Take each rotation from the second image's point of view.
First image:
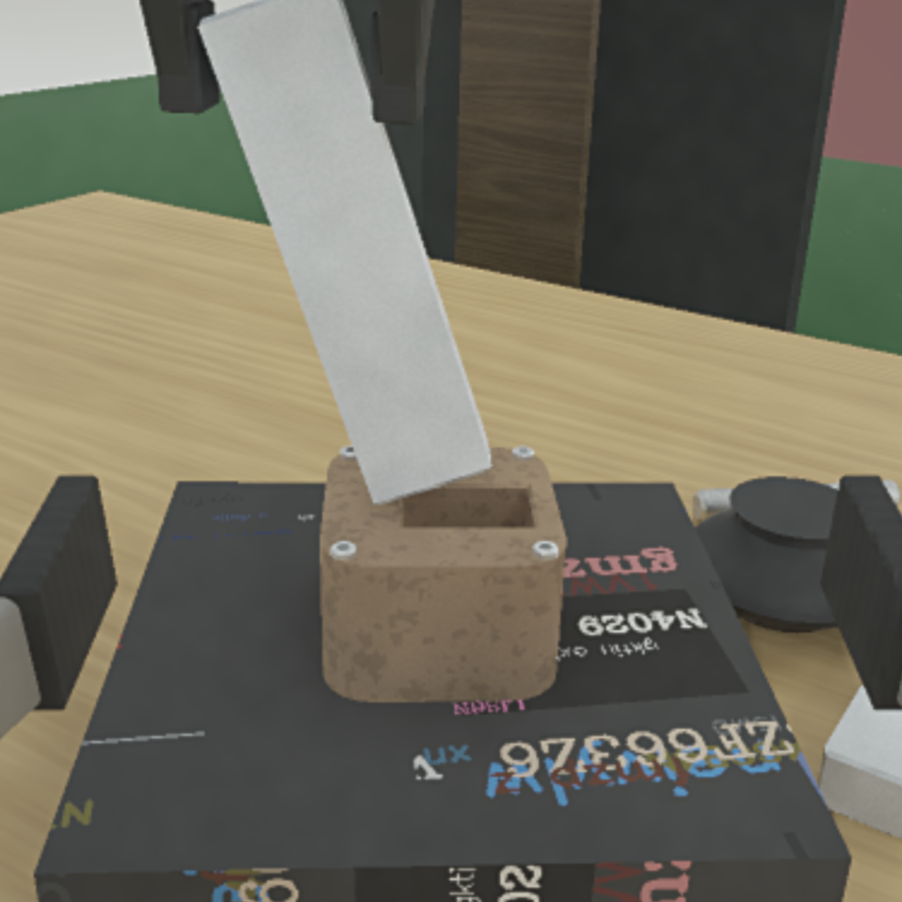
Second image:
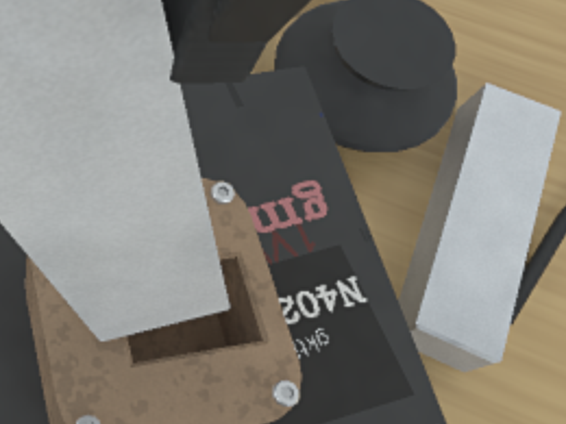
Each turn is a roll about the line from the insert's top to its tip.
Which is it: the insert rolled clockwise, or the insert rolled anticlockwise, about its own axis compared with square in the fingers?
anticlockwise
